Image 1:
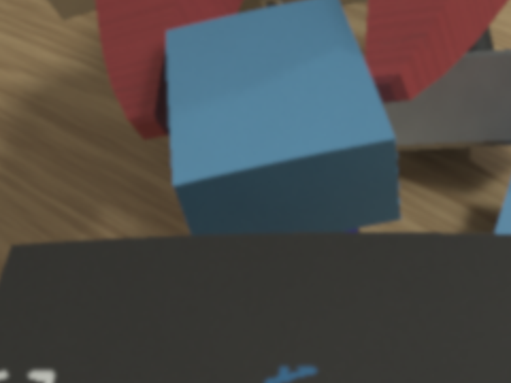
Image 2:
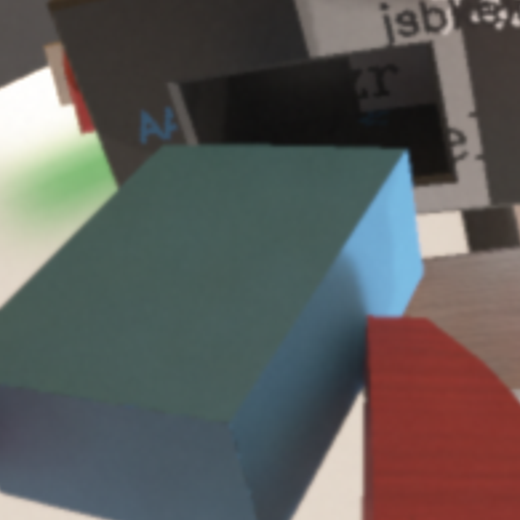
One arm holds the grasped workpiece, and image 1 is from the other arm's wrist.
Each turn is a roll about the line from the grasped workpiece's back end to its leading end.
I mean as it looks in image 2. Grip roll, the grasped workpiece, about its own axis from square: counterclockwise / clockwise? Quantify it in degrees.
12 degrees counterclockwise
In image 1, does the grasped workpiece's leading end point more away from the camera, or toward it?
toward
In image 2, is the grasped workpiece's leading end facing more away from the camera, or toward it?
away
